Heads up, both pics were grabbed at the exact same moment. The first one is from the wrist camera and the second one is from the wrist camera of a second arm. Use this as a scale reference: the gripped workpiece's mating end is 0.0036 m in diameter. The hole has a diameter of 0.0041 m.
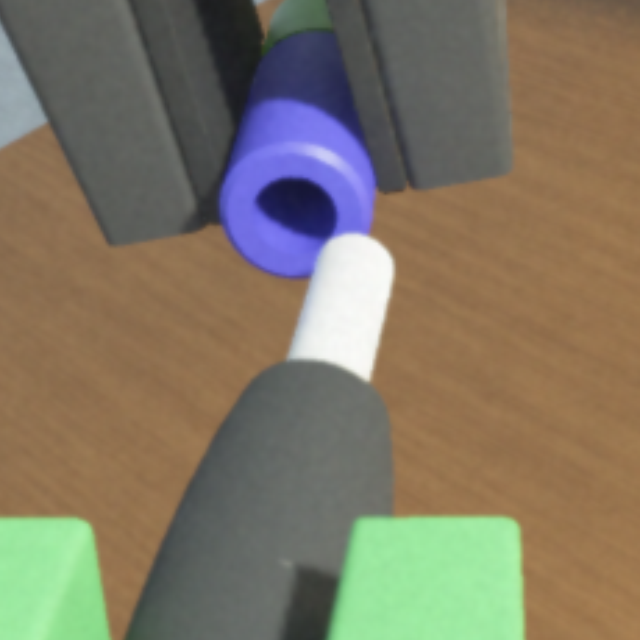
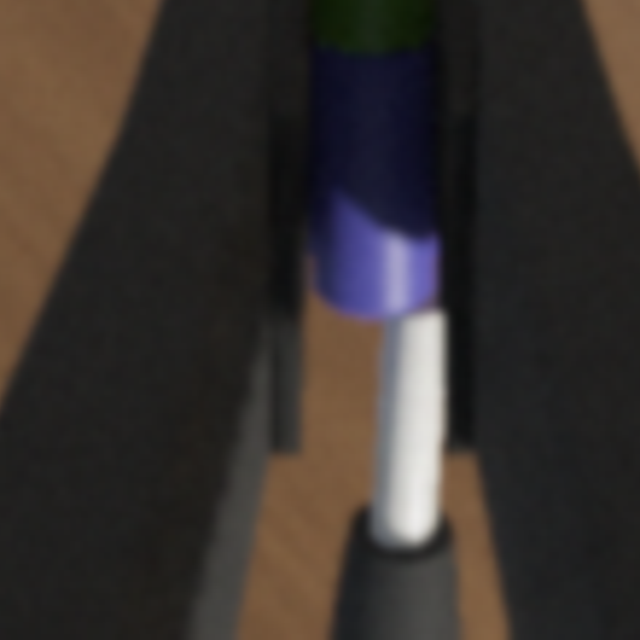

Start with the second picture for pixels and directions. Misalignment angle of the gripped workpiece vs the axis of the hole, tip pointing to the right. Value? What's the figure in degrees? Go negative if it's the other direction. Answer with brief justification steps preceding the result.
Tip at x=415, y=301
20 mm back along its center line: x=396, y=615
If it were straight, that would be at x=415, y=614
The difference has a component of 18.7 px to the left
At about 16.76 px/mm, that's 18.7 / 16.76 = 1.1 mm
Its tail end leans asin(1.1 / 20) = 3° that way, so its tip points to the right
Final answer: 3

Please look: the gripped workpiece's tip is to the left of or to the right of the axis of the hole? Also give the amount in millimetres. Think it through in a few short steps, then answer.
Tip at x=415, y=301, hole at x=372, y=286
Gap along the axis ≈ 2.2 mm
Pushed straight in, it lands at x=415, y=266
Its miss has a component of 43.6 px to the right
Scale that way ≈ 17.22 px/mm
Offset = 43.6 / 17.22 = 2.5 mm
Final answer: right, 2.5 mm

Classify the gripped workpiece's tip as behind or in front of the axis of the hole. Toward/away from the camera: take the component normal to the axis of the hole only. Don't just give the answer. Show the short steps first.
The second picture: tip at x=415, y=301, hole at x=372, y=286
The first picture: tip at x=354, y=267, hole at x=294, y=215
Let g be the gap along the axis, d the offset away from the second picture's camera, and s the offset to the right in the second picture
s ≈ 2.5 mm
In the second picture it looks 0.8 mm out along the axis: 0.87 g - 0.5 d = 0.8
In the first picture it looks 1.8 mm out along the axis: 0.43 g + 0.82 d - 0.39 s = 1.8
Solving: g = 2.2 mm, d = 2.2 mm
Final answer: behind
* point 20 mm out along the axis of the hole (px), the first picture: x=250, y=430
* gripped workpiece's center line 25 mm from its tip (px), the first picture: x=274, y=573
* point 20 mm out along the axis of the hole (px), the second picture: x=372, y=604
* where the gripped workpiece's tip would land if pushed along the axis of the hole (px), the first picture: x=357, y=247
